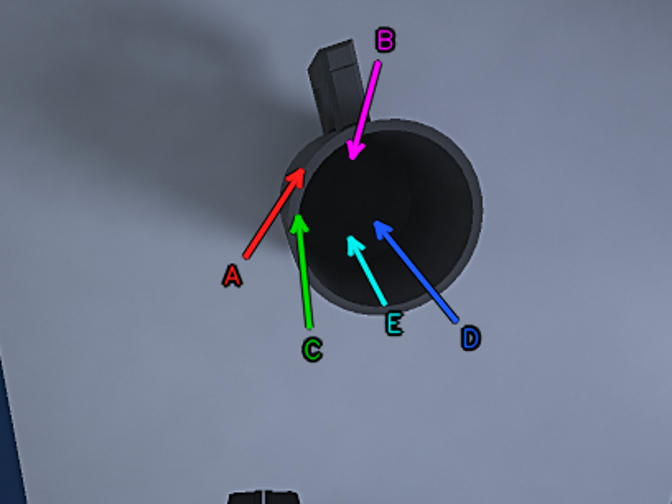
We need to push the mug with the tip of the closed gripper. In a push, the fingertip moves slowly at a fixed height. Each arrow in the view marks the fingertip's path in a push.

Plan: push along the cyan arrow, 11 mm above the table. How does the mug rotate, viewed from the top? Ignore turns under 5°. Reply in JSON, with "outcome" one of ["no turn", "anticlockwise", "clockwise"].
{"outcome": "clockwise"}
